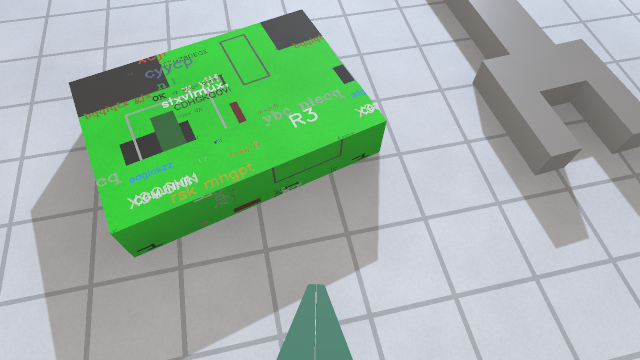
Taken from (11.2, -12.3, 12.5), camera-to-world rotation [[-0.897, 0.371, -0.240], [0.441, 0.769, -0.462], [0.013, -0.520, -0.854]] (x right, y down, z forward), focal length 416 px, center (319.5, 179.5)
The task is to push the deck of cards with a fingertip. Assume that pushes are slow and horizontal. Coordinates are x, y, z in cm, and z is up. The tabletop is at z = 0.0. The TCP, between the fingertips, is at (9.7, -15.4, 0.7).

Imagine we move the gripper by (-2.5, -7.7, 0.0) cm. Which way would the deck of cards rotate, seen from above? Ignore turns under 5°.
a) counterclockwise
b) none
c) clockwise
a
